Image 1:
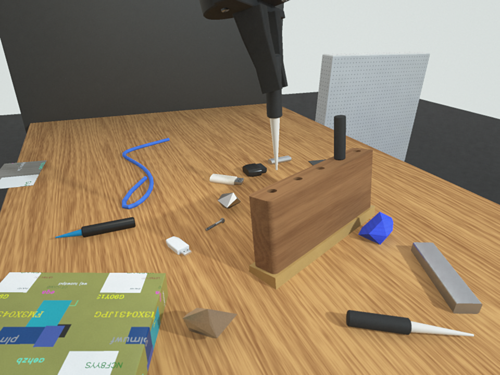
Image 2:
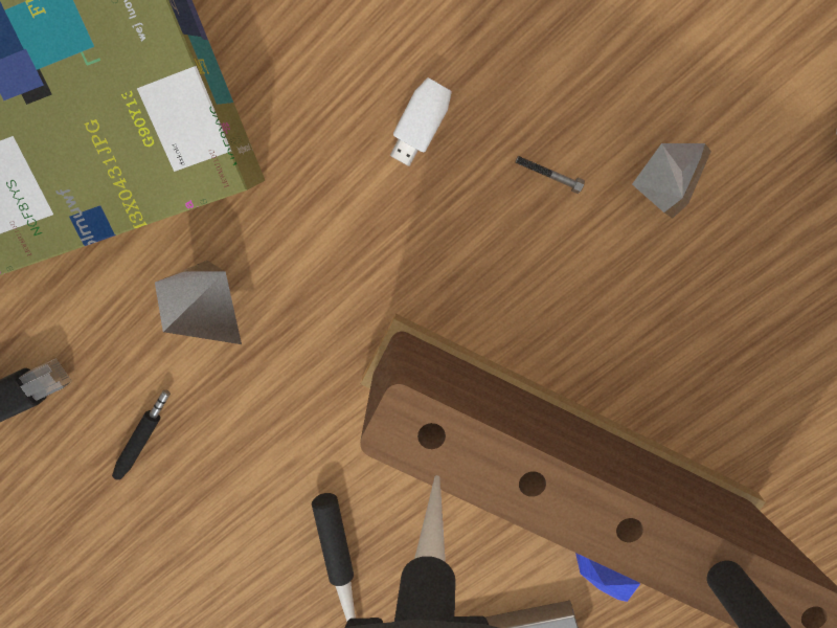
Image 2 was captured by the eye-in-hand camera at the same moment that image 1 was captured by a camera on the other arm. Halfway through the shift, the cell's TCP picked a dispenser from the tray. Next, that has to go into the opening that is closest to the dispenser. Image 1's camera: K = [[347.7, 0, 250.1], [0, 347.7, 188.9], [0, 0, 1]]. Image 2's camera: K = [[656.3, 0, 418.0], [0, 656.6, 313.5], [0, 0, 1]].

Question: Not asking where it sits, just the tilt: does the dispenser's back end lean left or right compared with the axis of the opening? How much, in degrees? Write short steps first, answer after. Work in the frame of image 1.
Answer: Tip at (276, 169)
50 mm back along its center line: (274, 106)
If it were straight, that would be at (272, 105)
The difference has a component of 1.4 px right
At about 1.37 px/mm, that's 1.4 / 1.37 = 1.0 mm
Its back end leans asin(1.0 / 50) = 1° that way, so its tip points left
Answer: 1° right
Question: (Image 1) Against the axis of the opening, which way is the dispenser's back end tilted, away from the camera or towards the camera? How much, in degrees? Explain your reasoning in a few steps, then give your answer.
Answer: If it were straight, the dispenser would be seen about 72° from end-on
It's seen about 67° from end-on
Its back end leans 72 - 67 = 5° towards the camera, so its tip points away from the camera
Answer: 5° towards
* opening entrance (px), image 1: (271, 190)
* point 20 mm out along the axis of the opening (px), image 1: (270, 167)
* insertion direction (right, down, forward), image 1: [0.08, 0.93, 0.35]
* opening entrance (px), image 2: (431, 436)
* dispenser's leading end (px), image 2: (437, 477)
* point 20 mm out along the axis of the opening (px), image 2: (433, 465)
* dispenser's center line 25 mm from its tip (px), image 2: (432, 530)
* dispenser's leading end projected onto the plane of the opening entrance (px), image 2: (434, 450)
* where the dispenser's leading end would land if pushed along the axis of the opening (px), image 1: (277, 190)
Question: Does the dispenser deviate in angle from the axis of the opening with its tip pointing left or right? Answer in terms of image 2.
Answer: right
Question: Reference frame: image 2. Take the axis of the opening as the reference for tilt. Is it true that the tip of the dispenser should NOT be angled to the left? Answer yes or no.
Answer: no
